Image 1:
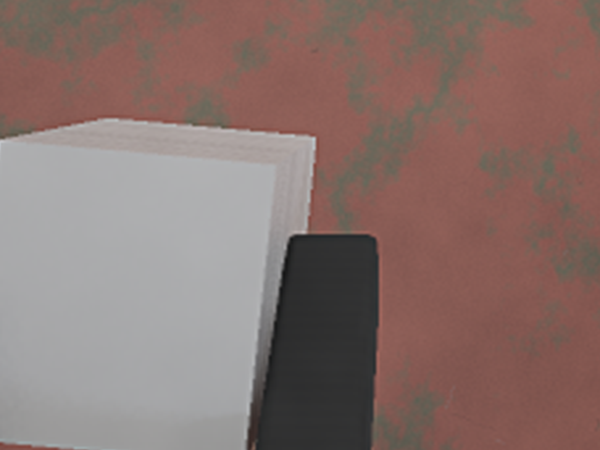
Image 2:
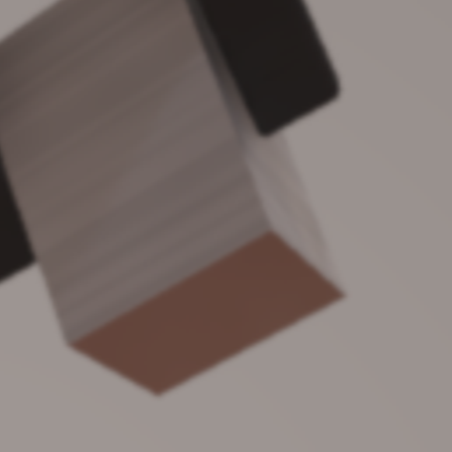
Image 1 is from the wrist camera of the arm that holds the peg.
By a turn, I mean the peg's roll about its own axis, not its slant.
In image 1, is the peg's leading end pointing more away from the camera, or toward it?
away
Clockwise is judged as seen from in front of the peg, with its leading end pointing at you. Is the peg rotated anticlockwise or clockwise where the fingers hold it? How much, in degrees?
anticlockwise, 5°
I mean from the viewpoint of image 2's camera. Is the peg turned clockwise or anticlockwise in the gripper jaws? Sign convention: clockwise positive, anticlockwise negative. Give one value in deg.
-5
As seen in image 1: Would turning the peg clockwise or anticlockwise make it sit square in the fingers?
anticlockwise
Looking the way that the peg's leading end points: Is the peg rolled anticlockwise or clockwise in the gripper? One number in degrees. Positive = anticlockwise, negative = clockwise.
-5
